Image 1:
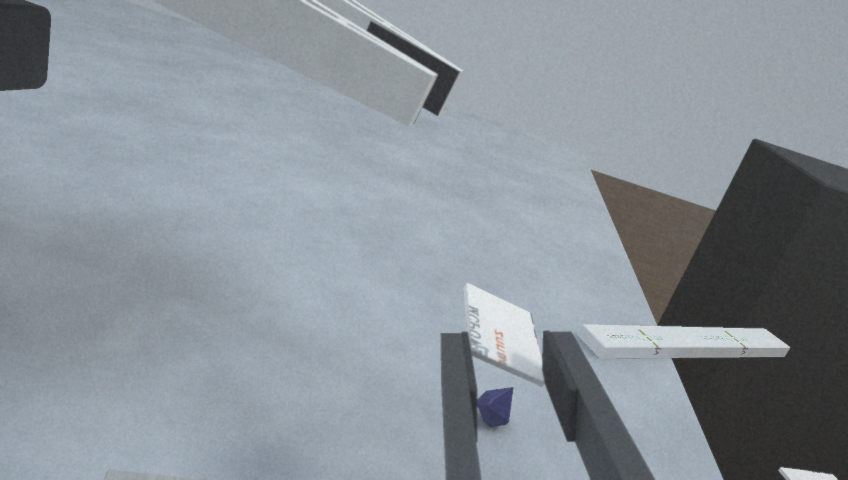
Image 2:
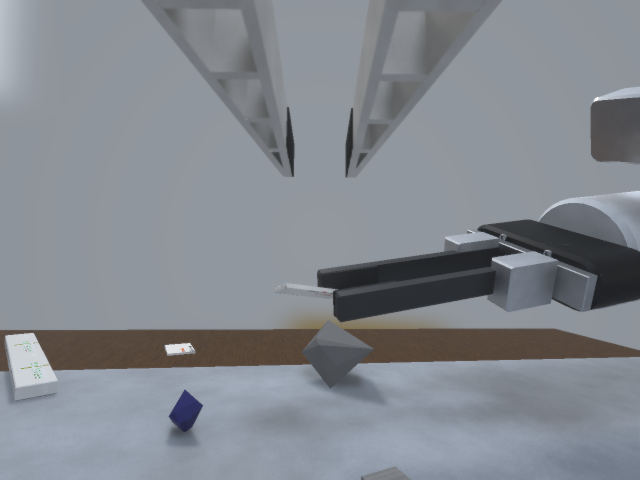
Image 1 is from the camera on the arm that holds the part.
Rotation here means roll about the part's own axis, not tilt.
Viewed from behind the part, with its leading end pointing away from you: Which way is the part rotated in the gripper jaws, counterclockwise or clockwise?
Clockwise
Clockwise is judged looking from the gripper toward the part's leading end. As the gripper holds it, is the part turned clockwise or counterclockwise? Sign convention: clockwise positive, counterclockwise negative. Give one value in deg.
30
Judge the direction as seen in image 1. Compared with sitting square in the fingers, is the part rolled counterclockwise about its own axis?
No
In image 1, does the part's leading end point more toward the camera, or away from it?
Away
